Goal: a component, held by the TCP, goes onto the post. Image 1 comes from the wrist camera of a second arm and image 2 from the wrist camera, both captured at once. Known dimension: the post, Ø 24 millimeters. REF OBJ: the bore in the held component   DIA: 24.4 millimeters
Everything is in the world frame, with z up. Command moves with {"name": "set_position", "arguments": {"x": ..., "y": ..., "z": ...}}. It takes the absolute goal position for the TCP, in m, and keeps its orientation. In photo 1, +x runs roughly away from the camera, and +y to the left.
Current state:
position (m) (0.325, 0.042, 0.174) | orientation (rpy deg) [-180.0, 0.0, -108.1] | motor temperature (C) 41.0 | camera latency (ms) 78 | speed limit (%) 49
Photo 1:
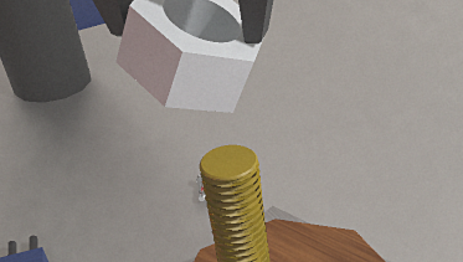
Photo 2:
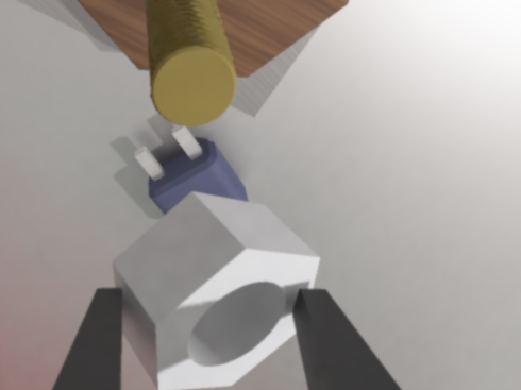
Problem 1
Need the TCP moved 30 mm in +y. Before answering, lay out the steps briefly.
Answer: Now at (0.325, 0.042, 0.174)
Move by (0.000, 0.030, 0.000)
x: 0.325 + 0.000 = 0.325
y: 0.042 + 0.030 = 0.072
z: 0.174 + 0.000 = 0.174
So: {"name": "set_position", "arguments": {"x": 0.325, "y": 0.072, "z": 0.174}}
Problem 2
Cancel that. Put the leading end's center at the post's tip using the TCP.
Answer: {"name": "set_position", "arguments": {"x": 0.342, "y": 0.033, "z": 0.125}}
